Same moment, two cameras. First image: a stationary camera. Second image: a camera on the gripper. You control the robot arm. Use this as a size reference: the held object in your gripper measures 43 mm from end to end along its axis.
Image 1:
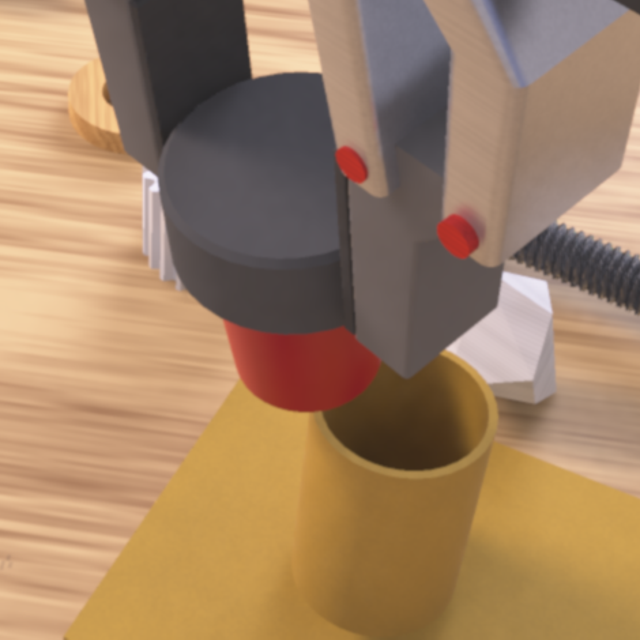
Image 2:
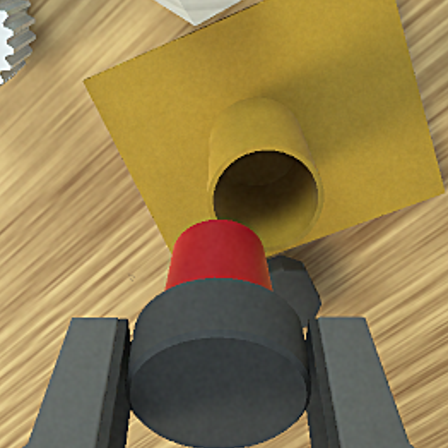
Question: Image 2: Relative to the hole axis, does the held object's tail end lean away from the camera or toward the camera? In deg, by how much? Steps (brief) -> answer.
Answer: If it were straight, the held object would be seen about 29° from end-on
It's seen about 39° from end-on
Its tail end leans 39 - 29 = 10° away from the camera, so its tip points toward the camera
Answer: 10° away
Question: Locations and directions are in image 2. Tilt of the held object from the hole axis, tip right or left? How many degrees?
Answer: 1° right
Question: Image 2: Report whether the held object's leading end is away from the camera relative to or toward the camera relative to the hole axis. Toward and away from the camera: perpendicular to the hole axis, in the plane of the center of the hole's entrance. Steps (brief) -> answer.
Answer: Image 2: tip at (218, 257), hole at (265, 200)
Image 1: tip at (307, 351), hole at (404, 405)
Let g be the gap along the axis, d the offset away from image 2's camera, and s the offset to the right in image 2
s ≈ -12.7 mm
In image 2 it looks 11.5 mm out along the axis: 0.41 g + 0.91 d + 0.09 s = 11.5
In image 1 it looks 5.3 mm out along the axis: 0.67 g - 0.63 d - 0.39 s = 5.3
Solving: g = 9.5 mm, d = 9.6 mm
Answer: Away
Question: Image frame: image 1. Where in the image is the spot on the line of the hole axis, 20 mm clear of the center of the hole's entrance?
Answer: (421, 316)
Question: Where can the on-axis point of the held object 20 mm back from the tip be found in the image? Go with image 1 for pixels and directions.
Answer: (300, 269)
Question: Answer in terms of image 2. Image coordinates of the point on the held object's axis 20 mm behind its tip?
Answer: (218, 314)
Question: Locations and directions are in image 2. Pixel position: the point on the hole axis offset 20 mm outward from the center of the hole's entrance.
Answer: (271, 237)
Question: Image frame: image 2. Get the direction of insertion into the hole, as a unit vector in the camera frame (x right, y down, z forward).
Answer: [0.00, -0.48, 0.88]
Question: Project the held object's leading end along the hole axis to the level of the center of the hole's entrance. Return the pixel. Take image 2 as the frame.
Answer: (218, 238)
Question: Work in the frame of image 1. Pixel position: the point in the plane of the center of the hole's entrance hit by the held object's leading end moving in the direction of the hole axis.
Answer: (302, 393)
